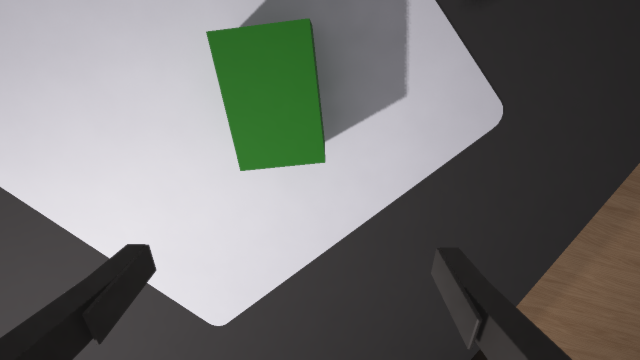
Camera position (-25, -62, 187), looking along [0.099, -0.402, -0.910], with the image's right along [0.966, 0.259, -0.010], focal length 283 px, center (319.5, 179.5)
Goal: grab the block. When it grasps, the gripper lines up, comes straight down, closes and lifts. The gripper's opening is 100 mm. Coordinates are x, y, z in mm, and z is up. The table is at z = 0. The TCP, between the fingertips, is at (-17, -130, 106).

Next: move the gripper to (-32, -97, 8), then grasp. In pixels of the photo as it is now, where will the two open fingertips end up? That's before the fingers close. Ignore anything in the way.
(216, 105) and (377, 107)

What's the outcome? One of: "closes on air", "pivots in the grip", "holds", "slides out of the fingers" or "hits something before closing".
holds

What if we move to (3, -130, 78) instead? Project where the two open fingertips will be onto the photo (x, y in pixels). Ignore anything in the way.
(232, 225) and (452, 228)

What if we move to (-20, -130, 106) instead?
(145, 255) and (426, 258)
